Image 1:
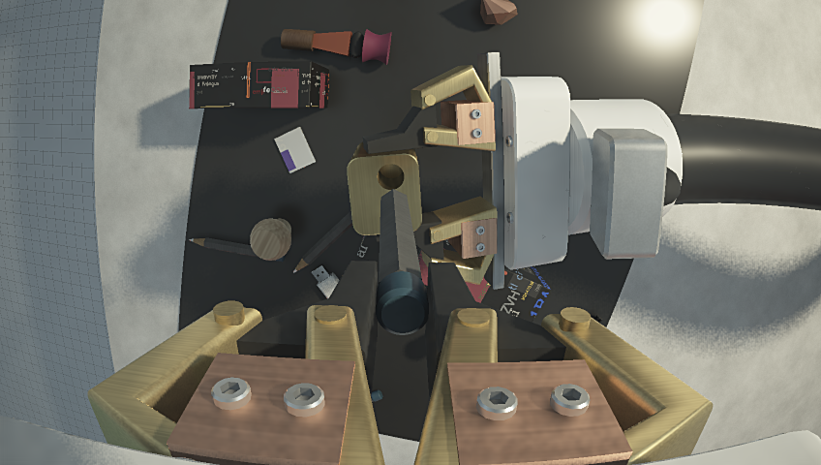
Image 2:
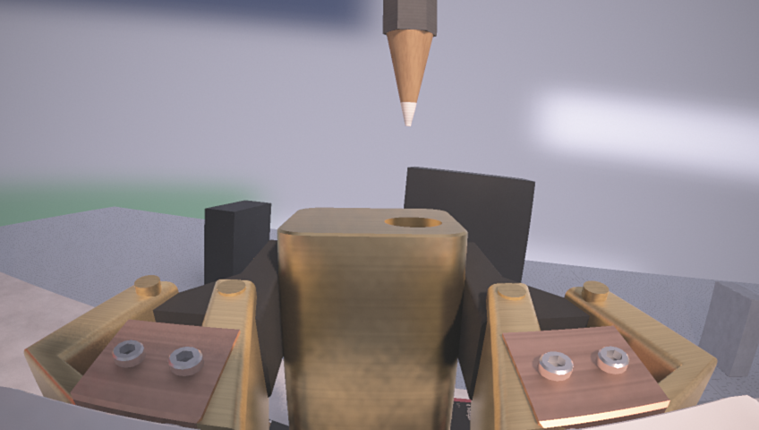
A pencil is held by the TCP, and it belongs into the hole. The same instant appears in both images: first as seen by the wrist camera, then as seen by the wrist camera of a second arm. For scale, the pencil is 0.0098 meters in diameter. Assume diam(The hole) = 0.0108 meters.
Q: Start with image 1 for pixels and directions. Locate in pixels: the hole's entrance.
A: (390, 176)
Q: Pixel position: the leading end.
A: (393, 191)
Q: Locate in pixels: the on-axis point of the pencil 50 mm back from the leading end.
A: (396, 236)
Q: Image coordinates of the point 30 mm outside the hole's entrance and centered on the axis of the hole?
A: (389, 196)
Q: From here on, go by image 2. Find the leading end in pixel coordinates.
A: (407, 126)
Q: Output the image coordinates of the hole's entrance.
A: (413, 221)
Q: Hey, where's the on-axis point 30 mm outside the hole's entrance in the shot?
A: (416, 59)
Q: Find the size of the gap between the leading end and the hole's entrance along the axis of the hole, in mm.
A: 17.5 mm
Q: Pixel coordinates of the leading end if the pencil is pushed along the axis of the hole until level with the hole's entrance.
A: (405, 222)
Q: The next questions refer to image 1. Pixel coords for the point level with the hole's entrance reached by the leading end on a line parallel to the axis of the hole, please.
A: (393, 180)
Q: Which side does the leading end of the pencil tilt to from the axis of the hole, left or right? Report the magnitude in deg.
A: left, 1.5°
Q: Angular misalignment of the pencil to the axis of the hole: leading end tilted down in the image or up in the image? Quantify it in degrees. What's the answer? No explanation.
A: down, 0.6°
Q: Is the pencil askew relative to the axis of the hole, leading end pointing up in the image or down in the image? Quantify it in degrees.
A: down, 0.6°
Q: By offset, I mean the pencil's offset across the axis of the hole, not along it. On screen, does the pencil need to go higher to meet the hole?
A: Yes
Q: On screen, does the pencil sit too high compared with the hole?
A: No
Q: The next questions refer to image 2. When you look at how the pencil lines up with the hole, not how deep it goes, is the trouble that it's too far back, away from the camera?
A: No
